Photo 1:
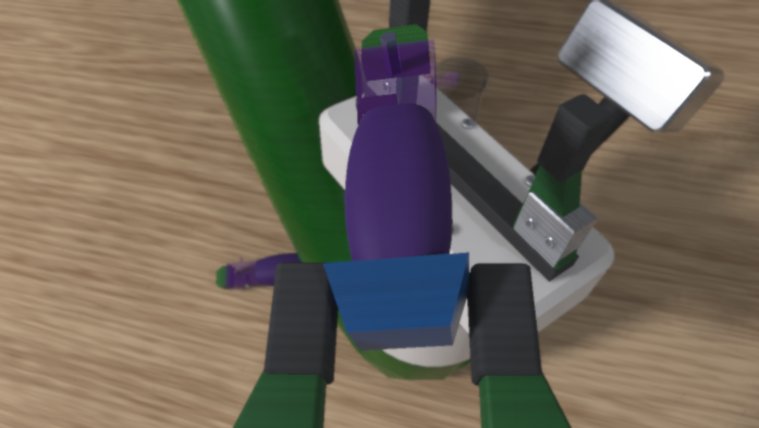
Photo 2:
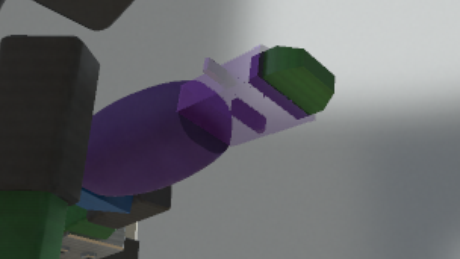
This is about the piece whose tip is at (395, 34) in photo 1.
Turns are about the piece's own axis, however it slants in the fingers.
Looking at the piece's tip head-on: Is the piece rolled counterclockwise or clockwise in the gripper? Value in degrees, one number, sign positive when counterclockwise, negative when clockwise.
-7

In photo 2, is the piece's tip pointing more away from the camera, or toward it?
toward
